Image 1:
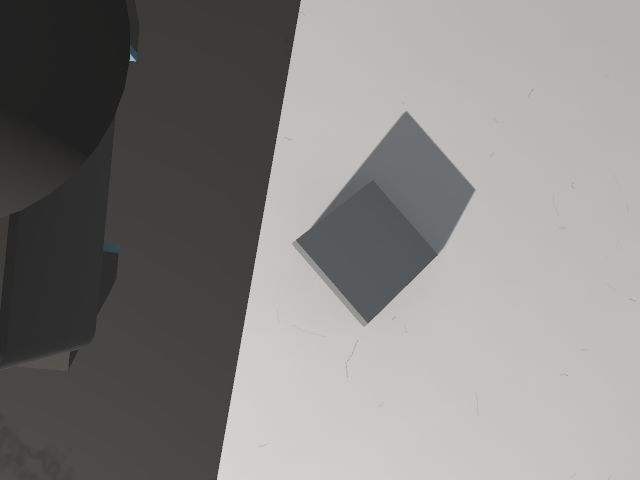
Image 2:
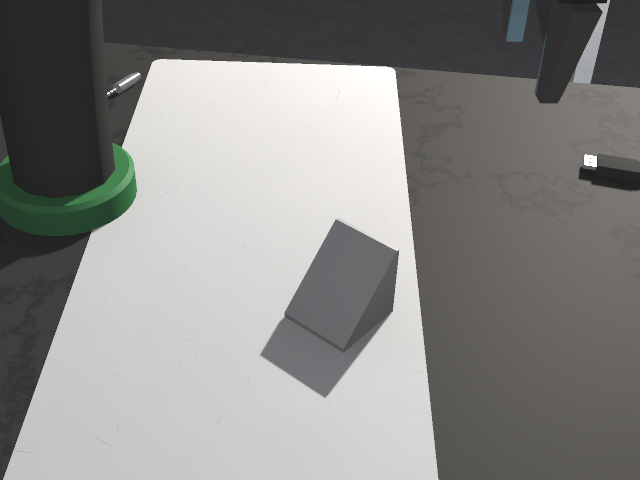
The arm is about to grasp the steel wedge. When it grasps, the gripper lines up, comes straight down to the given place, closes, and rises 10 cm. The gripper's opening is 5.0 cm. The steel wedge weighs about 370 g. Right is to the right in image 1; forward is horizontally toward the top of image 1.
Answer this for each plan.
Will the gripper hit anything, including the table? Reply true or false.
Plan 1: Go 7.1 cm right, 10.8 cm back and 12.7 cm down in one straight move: false
